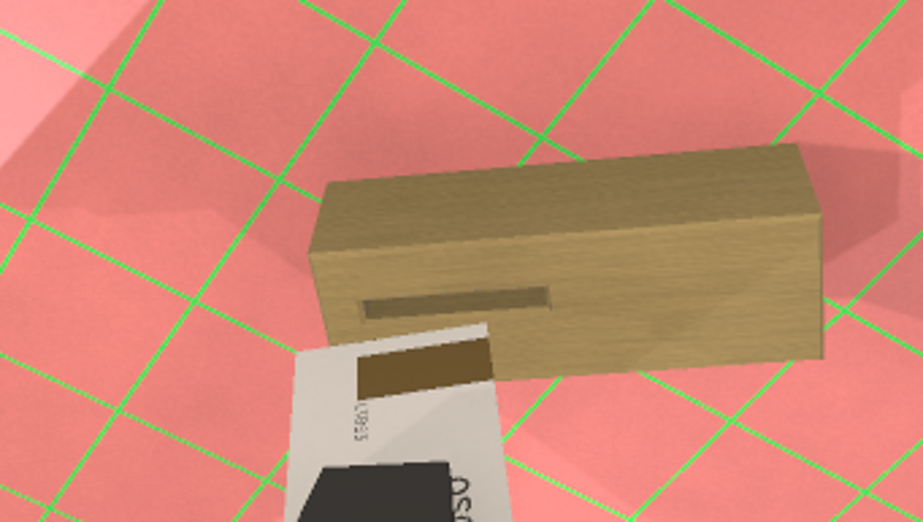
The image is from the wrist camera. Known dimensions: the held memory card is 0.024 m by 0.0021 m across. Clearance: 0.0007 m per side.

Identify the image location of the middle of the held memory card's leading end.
(392, 342)

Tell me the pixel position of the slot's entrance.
(454, 306)

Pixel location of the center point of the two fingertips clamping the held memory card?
(391, 493)

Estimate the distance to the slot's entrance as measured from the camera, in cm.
16.6 cm

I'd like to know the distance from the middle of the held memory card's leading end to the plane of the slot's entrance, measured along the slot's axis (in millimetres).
12.7 mm

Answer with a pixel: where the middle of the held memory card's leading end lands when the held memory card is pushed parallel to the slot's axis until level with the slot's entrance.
(403, 274)

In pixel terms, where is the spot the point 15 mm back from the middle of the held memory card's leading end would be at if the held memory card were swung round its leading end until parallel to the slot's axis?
(378, 438)

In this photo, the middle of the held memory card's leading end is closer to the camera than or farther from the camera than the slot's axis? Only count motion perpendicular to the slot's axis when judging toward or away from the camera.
Closer

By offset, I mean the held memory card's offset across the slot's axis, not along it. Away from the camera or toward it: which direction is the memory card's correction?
Away from the camera.

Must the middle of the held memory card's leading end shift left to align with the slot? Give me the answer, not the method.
No

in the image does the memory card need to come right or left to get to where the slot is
right

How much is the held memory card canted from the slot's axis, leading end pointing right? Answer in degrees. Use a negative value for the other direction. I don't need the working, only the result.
-8

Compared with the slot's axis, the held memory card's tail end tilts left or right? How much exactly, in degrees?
Right, 8 deg

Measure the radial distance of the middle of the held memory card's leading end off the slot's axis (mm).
8.7 mm
